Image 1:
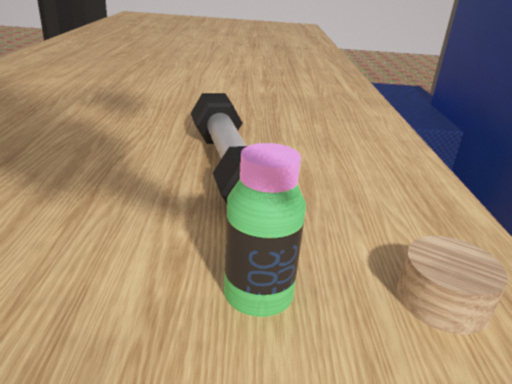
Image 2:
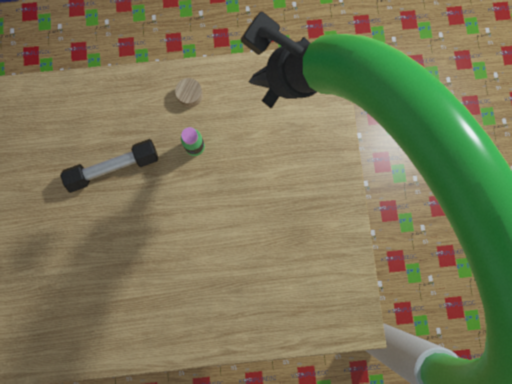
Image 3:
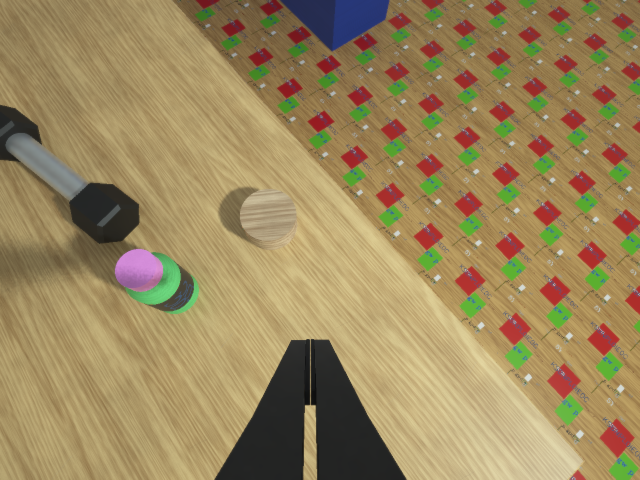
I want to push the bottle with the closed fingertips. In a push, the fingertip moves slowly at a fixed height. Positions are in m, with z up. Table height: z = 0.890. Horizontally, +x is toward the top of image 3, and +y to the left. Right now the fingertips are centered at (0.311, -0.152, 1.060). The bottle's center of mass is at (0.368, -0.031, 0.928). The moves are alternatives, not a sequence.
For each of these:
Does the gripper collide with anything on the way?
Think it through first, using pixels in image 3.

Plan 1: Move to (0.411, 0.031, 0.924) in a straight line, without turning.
Path of the gripper's tip: (310, 345) to (96, 234)
Height above the table: 0.170 m to 0.034 m
After 0.156 m, a finger hits the bottle at (145, 263).
Answer: Yes

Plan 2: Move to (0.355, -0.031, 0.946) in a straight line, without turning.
Path of the gripper's tip: (310, 345) to (148, 294)
Height above the table: 0.170 m to 0.056 m
After 0.159 m, a finger hits the bottle at (146, 294).
Answer: Yes
